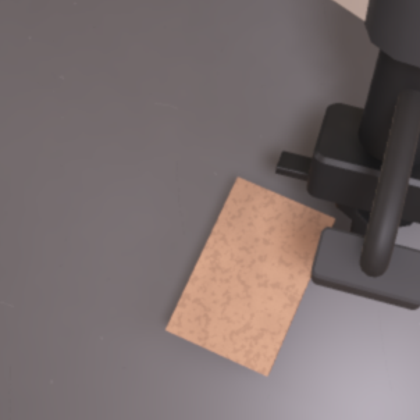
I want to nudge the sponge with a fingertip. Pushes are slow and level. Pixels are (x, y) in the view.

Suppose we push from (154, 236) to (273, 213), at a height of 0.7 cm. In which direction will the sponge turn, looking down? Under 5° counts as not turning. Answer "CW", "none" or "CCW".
CW
